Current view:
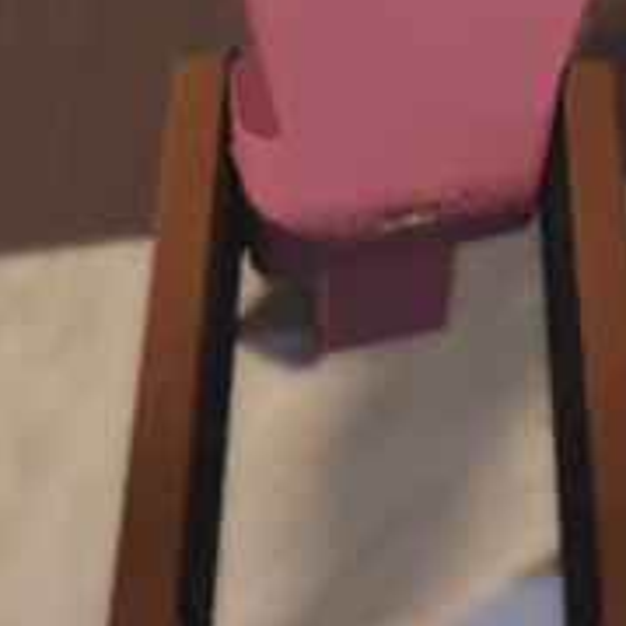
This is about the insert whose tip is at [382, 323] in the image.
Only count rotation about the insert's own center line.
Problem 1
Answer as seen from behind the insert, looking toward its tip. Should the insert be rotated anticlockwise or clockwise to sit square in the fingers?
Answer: Clockwise

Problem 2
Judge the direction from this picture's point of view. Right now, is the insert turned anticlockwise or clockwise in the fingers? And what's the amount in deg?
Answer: 15° anticlockwise
